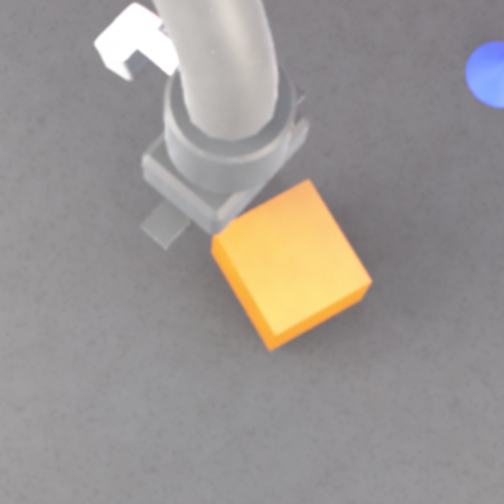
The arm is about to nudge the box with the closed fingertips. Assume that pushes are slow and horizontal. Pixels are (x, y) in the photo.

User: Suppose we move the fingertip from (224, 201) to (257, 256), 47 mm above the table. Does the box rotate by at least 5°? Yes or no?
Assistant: Yes
